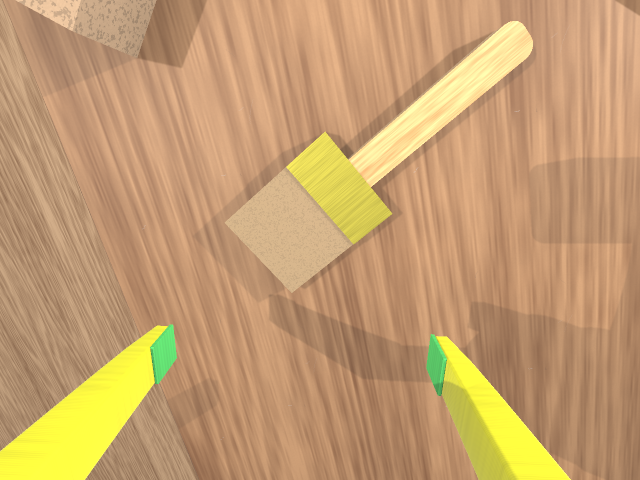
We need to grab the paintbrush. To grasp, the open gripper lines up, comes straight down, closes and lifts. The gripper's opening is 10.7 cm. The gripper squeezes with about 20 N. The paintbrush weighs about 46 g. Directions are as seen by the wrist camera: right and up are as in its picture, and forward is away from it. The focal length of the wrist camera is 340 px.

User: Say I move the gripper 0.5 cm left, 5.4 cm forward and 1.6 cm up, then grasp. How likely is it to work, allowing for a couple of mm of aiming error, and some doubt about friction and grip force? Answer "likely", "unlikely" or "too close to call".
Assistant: unlikely

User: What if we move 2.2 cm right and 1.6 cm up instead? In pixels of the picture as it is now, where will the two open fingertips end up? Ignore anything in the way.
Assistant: (226, 304) and (480, 313)

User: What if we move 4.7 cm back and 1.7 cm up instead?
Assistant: (106, 330) and (480, 344)

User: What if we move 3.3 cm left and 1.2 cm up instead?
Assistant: (96, 311) and (348, 321)

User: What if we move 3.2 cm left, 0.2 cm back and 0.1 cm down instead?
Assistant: (97, 344) and (353, 354)

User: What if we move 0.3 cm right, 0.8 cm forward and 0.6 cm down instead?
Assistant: (189, 349) and (428, 359)

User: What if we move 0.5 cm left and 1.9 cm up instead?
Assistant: (163, 296) and (415, 305)

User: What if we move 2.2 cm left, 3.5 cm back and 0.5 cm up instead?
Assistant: (60, 358) and (394, 371)
